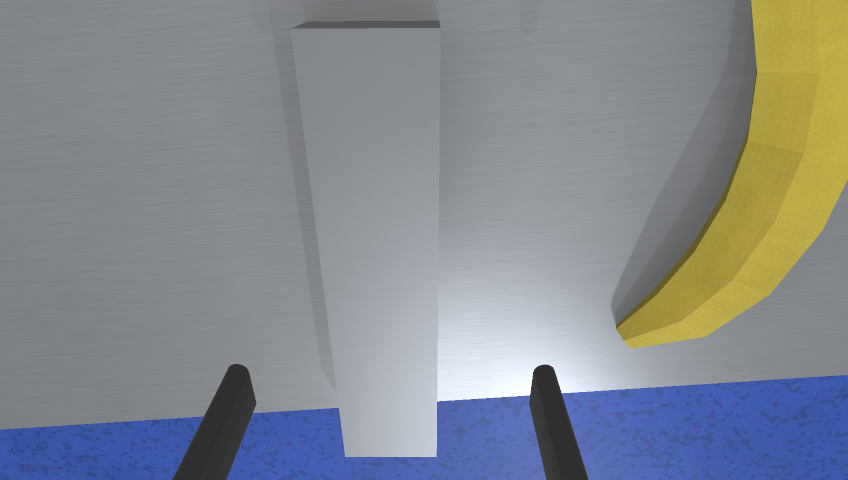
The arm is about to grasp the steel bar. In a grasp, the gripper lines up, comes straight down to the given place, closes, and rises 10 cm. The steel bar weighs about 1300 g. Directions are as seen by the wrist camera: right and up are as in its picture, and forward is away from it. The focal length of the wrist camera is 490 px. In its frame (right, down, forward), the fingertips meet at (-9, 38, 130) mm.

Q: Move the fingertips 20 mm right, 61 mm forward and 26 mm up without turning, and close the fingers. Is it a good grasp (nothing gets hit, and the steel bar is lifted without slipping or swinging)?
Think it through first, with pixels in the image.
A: Open fingertips: (360, 272) and (548, 271)
Their height above the table: 8 mm
Way in: a finger hits the steel bar at (348, 275).
Answer: No
